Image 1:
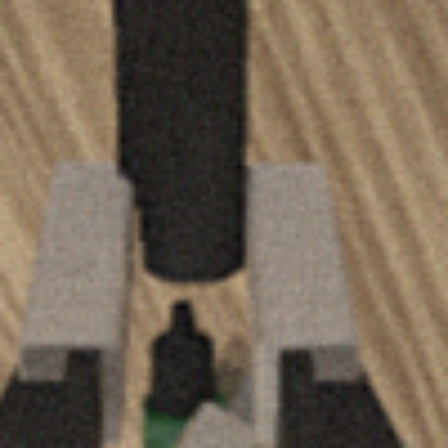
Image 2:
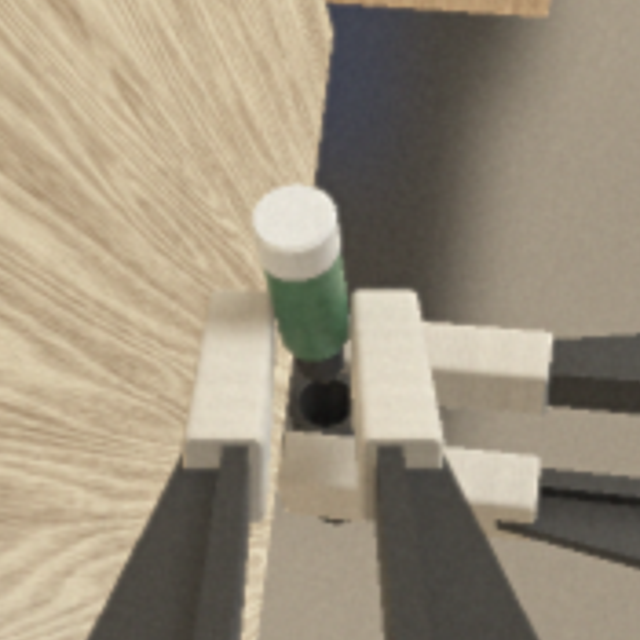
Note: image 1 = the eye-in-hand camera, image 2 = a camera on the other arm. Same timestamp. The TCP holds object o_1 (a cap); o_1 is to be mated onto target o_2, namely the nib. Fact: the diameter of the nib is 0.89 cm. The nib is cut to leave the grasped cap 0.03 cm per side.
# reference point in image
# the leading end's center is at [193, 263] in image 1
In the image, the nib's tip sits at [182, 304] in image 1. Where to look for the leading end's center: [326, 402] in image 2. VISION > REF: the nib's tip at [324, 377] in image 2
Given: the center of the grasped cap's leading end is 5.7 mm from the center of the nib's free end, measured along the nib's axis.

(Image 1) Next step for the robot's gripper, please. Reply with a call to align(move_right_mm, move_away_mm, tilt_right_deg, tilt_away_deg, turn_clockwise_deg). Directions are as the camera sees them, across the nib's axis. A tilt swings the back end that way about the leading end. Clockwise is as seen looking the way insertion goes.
align(-1.5, 0.0, 0, -2, 0)
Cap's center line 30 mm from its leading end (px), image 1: [191, 24]
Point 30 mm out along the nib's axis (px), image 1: [178, 75]
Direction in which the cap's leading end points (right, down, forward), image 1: [0.00, 0.91, 0.42]
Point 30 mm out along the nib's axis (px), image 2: [341, 459]
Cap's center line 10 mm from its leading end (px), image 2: [330, 430]
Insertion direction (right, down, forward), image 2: [-0.11, -0.53, -0.84]
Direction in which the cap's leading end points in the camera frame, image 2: [-0.08, -0.53, -0.84]
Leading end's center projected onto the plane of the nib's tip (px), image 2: [322, 385]
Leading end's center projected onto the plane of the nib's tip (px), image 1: [193, 303]
